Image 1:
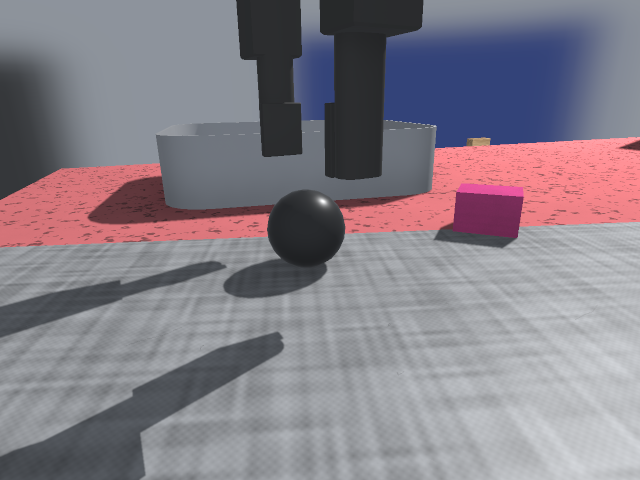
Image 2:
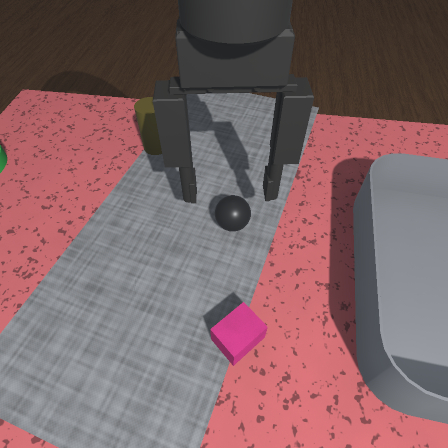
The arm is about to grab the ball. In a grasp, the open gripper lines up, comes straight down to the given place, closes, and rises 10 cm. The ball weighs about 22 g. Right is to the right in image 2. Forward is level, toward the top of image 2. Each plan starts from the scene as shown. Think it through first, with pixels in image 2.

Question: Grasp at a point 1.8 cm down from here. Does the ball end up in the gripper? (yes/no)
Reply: Open fingertips: (197, 206) and (262, 204)
Their height above the table: 3.7 cm
Way in: clear.
The fingers overlap it by 0.4 cm from their tips.
They meet a corner or a slope.
That's too steep for friction to hold.
Answer: no

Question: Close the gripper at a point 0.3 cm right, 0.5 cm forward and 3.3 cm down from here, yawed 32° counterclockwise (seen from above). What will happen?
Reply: Open fingertips: (206, 225) and (256, 197)
Their height above the table: 2.2 cm
Way in: clear.
The fingers overlap it by 1.9 cm from their tips.
Width at the pads: 4.0 cm
Once gripped, the pads press on it about 10° from head-on.
Weight: about 22 g
Center of mass: (232, 213), 0.2 cm horizontally from the middle of where it's gripped
The pads can hold that.
Answer: It's held firmly, and lifts cleanly.
